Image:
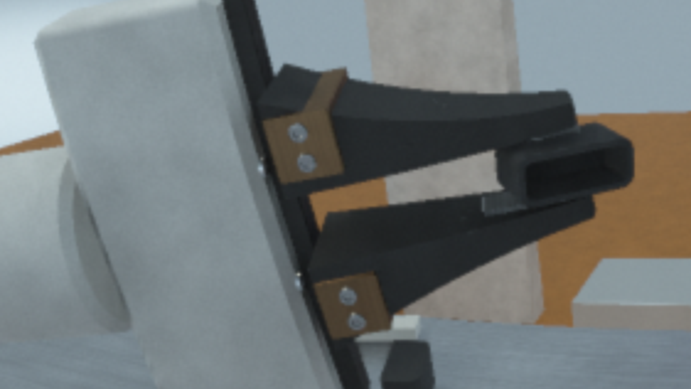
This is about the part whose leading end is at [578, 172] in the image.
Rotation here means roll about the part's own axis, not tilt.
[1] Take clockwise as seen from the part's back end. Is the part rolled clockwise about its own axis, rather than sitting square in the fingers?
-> No
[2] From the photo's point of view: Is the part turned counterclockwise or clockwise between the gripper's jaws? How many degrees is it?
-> Clockwise, 9°
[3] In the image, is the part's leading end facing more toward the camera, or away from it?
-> Toward
